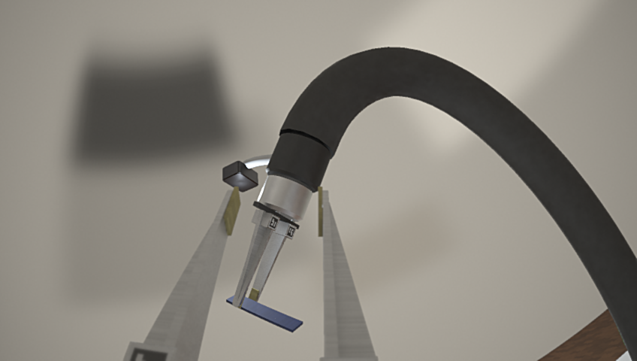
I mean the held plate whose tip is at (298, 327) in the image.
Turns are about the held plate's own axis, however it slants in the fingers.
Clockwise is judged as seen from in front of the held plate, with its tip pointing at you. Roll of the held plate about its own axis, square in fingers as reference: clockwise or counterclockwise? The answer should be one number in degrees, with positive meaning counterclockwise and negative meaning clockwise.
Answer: 29.4
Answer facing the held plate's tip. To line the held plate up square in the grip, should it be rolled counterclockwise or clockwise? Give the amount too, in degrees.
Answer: clockwise, 29.4°
